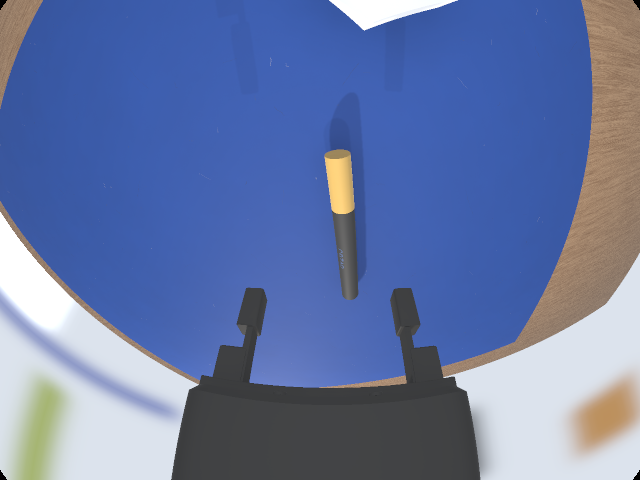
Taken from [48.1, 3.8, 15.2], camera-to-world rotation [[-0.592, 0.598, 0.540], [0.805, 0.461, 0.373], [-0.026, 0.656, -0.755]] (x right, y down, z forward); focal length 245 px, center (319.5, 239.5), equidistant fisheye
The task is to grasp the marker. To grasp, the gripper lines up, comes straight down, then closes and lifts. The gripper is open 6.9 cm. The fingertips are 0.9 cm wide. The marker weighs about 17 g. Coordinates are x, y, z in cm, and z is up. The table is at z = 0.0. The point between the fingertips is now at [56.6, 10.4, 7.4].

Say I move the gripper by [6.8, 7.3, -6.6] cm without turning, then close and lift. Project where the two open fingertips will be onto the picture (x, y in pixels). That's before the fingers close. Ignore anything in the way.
[310, 300] and [377, 299]

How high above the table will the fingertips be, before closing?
0.8 cm

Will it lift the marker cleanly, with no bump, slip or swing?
No

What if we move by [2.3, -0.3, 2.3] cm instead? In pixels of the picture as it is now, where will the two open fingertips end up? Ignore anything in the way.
[237, 343] and [362, 347]

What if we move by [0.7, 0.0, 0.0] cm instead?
[260, 300] and [381, 301]

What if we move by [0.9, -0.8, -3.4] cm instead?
[258, 254] and [363, 254]

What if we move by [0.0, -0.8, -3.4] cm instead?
[264, 246] and [373, 246]
